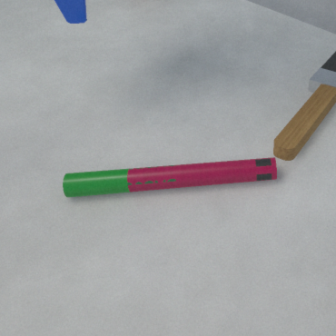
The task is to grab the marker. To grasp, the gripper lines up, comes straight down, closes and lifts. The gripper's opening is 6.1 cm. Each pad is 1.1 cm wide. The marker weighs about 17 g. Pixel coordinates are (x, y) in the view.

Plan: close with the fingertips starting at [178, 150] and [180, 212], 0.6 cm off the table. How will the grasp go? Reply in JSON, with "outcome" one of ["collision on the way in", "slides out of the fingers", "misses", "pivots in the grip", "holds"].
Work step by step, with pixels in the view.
Way in: clear.
The fingers overlap it by 1.0 cm from their tips.
Width at the pads: 1.5 cm
Once gripped, the pads press on it head-on.
Weight: about 17 g
Center of mass: [174, 176], 0.3 cm horizontally from the middle of where it's gripped
The pads can hold that.
Answer: {"outcome": "holds"}
